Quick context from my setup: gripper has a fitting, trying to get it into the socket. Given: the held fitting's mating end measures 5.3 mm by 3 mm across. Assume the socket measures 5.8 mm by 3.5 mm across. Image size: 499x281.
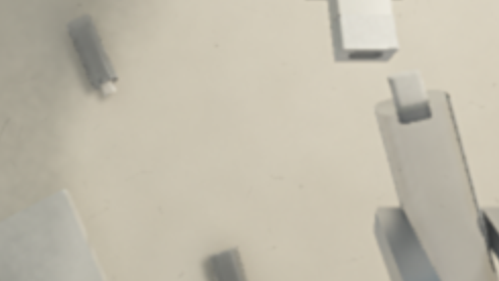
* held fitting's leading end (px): [403, 73]
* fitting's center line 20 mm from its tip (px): [433, 187]
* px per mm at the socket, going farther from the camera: 1.9
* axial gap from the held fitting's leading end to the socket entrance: 2.8 mm
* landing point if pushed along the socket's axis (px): [400, 57]
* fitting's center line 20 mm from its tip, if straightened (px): [422, 197]

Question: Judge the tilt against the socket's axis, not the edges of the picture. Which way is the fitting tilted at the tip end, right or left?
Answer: Left

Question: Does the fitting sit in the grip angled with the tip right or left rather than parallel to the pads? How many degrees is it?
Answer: 15° left

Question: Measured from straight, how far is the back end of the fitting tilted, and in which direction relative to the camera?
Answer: 31°, away from the camera

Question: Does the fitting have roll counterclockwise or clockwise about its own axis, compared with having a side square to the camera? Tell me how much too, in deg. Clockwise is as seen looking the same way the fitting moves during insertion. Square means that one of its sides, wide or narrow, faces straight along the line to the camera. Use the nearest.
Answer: Unclear from this view: somewhere between 34° clockwise and 5° clockwise. A closer look or another angle would help.

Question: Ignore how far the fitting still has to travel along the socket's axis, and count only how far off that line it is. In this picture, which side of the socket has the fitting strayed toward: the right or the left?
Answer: It has strayed toward the right.

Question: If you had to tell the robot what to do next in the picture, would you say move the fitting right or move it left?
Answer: I'd say move it left.

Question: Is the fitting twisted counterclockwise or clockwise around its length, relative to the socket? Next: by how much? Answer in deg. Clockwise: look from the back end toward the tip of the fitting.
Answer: Hard to tell from this view: somewhere between 8° clockwise and 21° counterclockwise. I'd look again from closer, or from another side.

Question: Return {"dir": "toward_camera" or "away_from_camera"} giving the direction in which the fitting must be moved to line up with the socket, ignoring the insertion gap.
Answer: {"dir": "toward_camera"}

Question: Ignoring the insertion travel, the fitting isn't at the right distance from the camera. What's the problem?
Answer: It's too far from the camera.

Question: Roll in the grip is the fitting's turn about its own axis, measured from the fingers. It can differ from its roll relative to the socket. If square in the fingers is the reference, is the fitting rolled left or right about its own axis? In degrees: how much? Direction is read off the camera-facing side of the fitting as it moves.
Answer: Can't tell exactly from this view: somewhere between 25° left and 4° right. A closer look or another angle would help.
